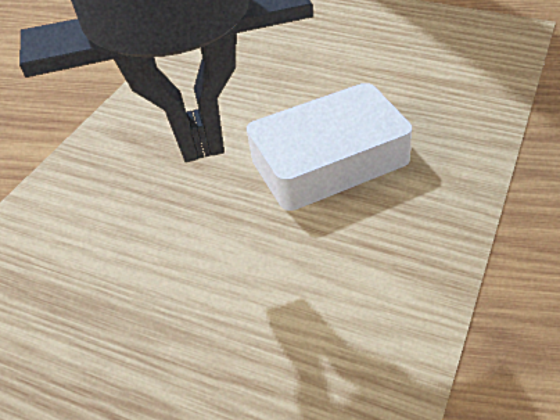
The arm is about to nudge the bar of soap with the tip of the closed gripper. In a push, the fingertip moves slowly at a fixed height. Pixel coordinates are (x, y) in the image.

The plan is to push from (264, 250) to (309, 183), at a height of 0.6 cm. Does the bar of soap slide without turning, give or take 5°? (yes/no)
no
